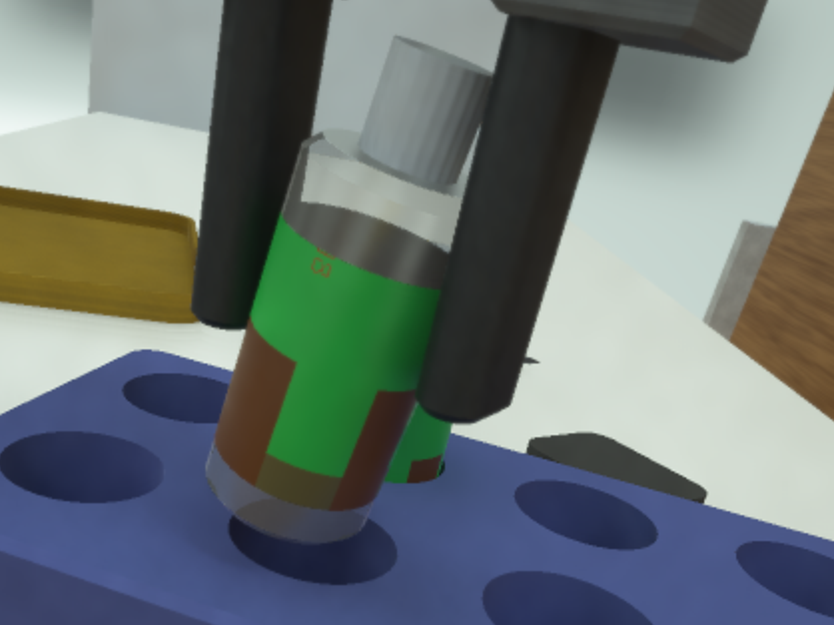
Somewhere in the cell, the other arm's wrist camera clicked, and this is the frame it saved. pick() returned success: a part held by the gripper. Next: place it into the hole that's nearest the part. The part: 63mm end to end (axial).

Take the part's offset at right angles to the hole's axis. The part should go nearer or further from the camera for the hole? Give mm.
Further, 2.9 mm.
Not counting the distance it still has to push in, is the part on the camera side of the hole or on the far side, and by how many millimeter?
On the camera side, 2.9 mm.
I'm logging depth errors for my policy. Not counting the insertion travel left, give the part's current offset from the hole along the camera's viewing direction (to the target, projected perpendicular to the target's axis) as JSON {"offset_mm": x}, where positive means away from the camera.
{"offset_mm": -2.9}
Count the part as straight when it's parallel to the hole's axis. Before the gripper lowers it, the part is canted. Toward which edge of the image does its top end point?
Right
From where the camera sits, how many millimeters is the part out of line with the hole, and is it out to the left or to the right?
5.7 mm, to the left
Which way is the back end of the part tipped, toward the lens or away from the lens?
Toward the lens
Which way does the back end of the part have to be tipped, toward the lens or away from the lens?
Away from the lens
